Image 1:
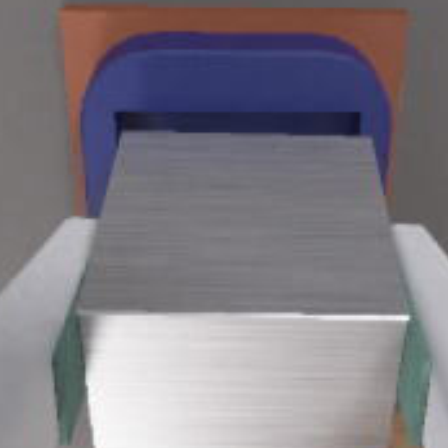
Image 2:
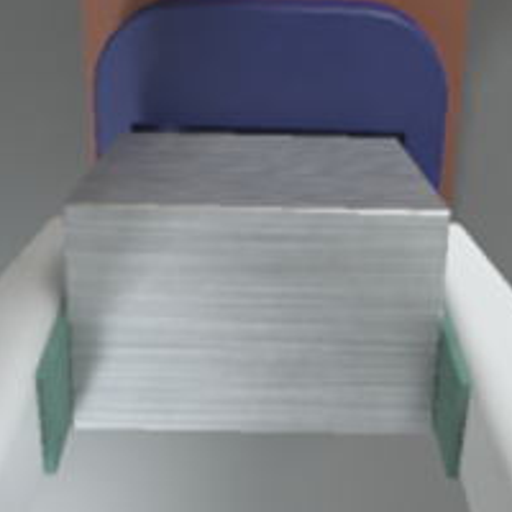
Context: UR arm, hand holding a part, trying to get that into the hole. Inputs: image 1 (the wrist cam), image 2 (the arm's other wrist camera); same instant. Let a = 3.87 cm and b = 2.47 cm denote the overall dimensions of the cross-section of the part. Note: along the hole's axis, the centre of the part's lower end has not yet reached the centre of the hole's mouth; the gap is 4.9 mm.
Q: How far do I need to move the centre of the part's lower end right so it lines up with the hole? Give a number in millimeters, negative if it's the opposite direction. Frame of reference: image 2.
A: 1
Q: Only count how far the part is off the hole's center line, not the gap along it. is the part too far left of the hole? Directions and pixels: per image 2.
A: yes
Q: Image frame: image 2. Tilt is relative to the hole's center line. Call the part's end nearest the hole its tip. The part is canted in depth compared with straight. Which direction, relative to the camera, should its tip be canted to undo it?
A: Toward the camera
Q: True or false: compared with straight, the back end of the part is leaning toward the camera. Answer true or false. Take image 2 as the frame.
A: true
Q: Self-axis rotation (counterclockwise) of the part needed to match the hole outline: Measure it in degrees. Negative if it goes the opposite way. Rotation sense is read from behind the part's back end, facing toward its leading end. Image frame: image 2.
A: 0
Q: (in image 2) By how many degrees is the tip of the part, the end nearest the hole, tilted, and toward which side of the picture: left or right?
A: 2° to the left
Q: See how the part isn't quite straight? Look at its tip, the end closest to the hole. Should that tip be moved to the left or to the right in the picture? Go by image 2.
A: Right
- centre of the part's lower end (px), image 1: (246, 200)
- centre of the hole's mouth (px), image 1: (238, 184)
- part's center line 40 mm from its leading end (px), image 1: (243, 370)
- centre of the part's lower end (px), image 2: (257, 220)
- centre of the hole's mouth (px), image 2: (266, 211)
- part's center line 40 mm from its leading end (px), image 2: (255, 312)
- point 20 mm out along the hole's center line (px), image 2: (259, 263)
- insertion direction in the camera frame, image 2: [0.03, -0.39, 0.92]
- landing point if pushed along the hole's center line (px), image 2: (259, 208)
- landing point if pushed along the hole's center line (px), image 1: (244, 187)
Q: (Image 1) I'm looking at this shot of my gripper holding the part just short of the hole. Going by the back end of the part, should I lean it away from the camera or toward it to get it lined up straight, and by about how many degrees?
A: Toward the camera, 6°
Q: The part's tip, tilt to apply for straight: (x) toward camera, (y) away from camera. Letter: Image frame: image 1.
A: y
